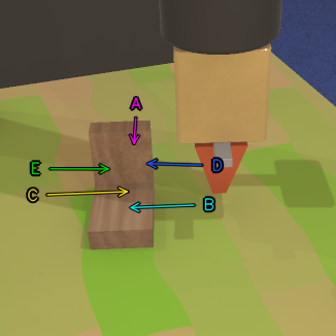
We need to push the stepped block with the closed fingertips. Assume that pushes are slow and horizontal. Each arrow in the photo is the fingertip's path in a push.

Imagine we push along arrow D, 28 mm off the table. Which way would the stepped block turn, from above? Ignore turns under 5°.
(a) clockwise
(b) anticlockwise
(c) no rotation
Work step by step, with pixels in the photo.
The push goes from (202, 165) to (148, 163).
In the photo, it goes mostly left.
The center of mass is at (123, 187). Projected to the push's height, it's at (121, 175).
The push's line passes above the center of mass.
Pushing left, above the center of mass, turns it counterclockwise.
Answer: b
